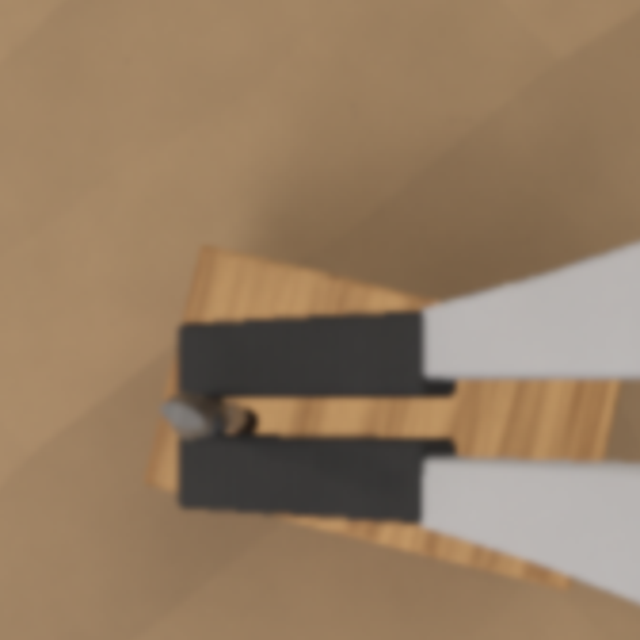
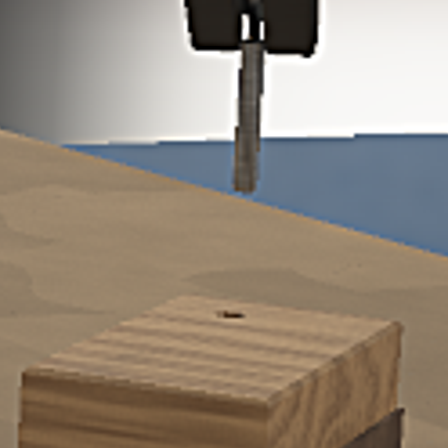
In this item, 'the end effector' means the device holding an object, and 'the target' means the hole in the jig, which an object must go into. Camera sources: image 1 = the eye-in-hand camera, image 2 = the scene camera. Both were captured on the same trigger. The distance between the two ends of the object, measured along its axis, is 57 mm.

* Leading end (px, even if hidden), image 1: (230, 415)
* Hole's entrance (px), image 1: (245, 421)
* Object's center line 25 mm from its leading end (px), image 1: (214, 416)
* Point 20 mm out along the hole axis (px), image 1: (234, 422)
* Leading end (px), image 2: (244, 190)
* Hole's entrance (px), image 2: (230, 314)
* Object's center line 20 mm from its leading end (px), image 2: (251, 71)
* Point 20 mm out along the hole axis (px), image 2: (237, 197)
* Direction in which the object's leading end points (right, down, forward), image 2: [-0.04, 0.98, 0.19]
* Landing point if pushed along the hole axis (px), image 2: (236, 314)
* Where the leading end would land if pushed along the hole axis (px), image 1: (242, 415)
